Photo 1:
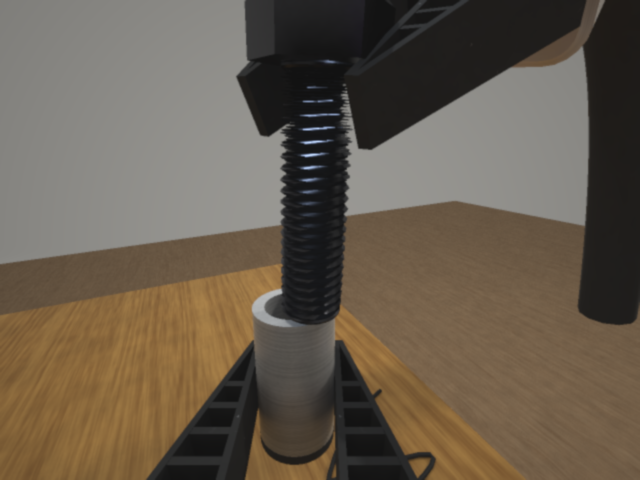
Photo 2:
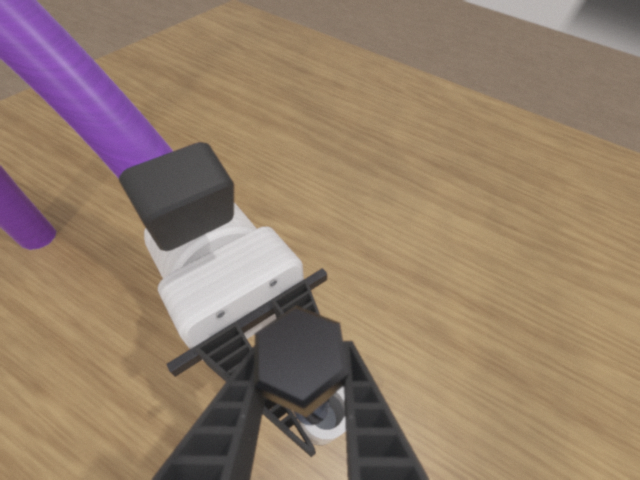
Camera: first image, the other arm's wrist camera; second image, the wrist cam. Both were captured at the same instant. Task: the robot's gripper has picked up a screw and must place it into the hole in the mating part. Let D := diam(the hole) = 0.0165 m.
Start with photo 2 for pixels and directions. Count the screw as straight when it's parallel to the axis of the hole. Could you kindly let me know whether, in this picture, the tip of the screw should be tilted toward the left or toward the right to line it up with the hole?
The tip should be tilted toward the left.
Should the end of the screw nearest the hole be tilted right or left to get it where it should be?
left
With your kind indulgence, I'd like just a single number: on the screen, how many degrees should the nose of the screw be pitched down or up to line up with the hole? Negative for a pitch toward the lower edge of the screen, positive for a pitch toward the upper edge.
+3°
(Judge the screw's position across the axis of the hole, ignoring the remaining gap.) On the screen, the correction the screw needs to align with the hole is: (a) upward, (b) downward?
(b) downward
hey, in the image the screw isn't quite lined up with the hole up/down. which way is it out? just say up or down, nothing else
up
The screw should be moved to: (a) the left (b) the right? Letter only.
b
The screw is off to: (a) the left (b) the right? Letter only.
a
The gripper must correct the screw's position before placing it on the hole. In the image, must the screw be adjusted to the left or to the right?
To the right
